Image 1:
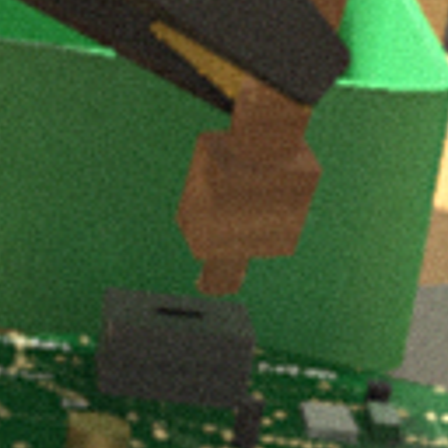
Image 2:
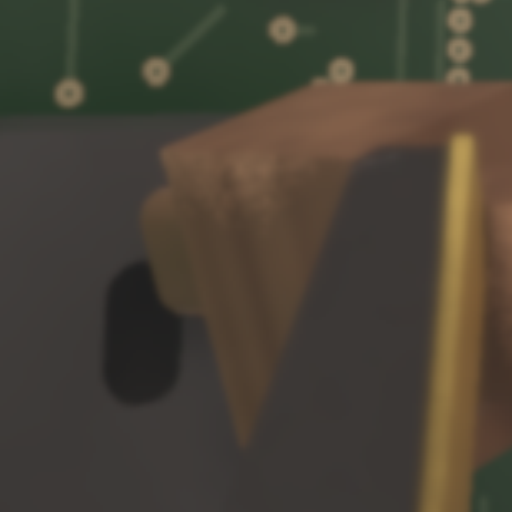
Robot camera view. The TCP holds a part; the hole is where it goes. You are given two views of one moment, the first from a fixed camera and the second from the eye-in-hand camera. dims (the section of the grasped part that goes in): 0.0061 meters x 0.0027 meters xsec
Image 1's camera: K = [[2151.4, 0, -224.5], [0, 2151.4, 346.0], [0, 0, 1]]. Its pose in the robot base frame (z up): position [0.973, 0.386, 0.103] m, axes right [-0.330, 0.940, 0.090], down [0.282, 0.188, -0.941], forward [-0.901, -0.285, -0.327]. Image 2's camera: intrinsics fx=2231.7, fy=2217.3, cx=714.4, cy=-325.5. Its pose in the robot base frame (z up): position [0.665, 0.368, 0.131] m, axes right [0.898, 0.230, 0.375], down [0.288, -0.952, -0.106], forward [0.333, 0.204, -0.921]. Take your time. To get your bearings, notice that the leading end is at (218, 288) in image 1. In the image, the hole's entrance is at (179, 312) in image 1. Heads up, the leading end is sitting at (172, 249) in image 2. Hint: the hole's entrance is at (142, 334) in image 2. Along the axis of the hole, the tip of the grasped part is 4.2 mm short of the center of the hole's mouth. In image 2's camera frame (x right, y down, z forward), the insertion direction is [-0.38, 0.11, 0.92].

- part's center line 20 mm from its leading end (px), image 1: (253, 173)
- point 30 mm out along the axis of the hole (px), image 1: (212, 99)
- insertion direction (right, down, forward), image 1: [-0.09, 0.94, 0.33]
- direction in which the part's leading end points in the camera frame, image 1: [-0.10, 0.74, 0.67]
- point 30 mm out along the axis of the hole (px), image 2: (255, 468)
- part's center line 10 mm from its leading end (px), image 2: (291, 260)
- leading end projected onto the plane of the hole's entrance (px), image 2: (160, 238)
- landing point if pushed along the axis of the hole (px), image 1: (213, 317)
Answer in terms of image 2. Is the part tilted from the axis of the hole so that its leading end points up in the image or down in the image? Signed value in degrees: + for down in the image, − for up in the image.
+3
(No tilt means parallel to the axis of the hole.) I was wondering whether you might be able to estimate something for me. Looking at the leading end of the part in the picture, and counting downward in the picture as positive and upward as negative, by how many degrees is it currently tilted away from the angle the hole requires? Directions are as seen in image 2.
+3°
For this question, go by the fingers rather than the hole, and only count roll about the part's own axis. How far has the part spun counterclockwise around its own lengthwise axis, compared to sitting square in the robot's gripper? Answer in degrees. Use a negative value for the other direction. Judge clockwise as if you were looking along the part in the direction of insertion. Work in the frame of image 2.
+20
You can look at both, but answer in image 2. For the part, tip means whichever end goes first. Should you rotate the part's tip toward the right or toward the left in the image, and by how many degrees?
Toward the right, 23°
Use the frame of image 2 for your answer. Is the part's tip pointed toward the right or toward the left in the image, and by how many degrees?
Toward the left, 23°
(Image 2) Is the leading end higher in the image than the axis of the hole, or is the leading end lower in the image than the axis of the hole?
higher
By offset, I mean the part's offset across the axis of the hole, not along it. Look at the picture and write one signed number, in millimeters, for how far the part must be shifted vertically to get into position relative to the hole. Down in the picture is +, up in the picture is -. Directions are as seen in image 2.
+4.6 mm
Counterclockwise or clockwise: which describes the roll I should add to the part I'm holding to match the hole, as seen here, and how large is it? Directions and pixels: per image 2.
Clockwise, 19°.
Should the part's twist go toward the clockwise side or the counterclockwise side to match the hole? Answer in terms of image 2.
clockwise
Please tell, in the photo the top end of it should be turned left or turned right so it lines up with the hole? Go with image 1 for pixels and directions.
left
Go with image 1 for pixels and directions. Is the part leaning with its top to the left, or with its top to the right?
Top to the right
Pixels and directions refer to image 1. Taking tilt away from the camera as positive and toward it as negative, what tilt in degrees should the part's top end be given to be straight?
+22°
